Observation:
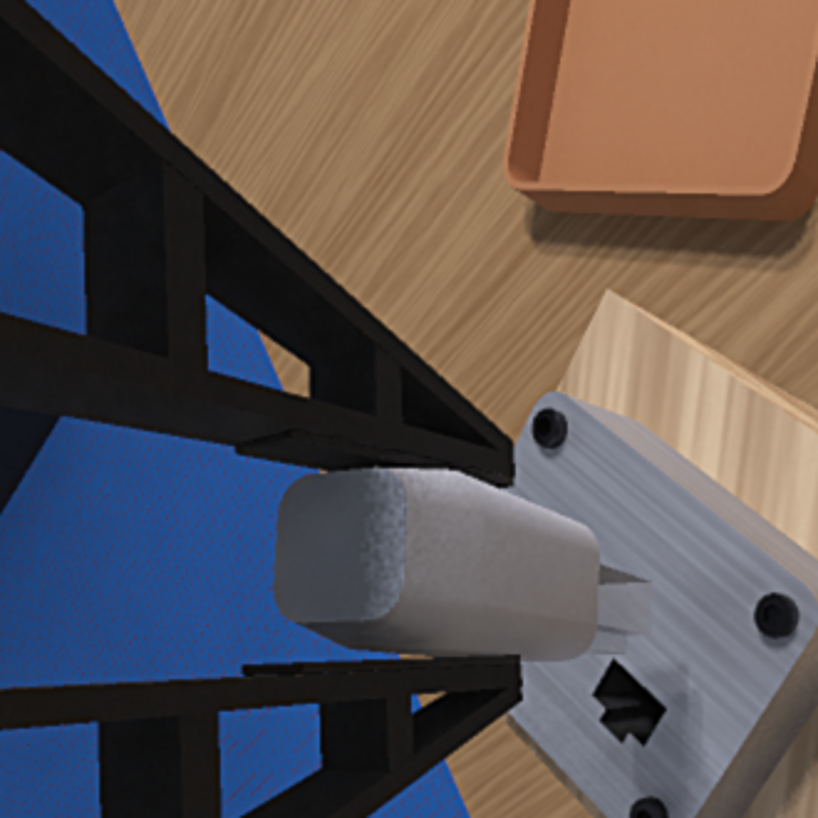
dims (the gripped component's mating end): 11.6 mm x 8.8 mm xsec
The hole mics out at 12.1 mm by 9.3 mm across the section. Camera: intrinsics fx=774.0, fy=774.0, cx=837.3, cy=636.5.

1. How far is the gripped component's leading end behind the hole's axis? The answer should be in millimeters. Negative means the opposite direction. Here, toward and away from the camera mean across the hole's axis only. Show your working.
Tip at (610, 610), hole at (628, 701)
Gap along the axis ≈ 12.8 mm
Pushed straight in, it lands at (673, 612)
Its miss has a component of 48.6 px toward the viewer
Scale that way ≈ 5.64 px/mm
Offset = 48.6 / 5.64 = 8.6 mm
Answer: -8.6
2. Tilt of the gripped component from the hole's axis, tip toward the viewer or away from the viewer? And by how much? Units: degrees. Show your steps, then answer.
Tip at (610, 610)
30 mm back along its center line: (432, 568)
If it were straight, that would be at (379, 602)
The difference has a component of 46.7 px toward the viewer
At about 7.58 px/mm, that's 46.7 / 7.58 = 6.2 mm
Its tail end leans asin(6.2 / 30) = 12° that way, so its tip points away from the viewer
Answer: Away, 12°
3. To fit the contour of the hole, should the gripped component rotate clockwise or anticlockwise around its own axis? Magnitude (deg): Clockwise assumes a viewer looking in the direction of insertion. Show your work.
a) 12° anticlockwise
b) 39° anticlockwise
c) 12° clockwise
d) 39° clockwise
Across its tip, its midline runs from (609, 645) to (610, 575)
Matched to the hole, that would run from (589, 638) to (630, 582)
So it's rolled about 39° anticlockwise
Answer: d
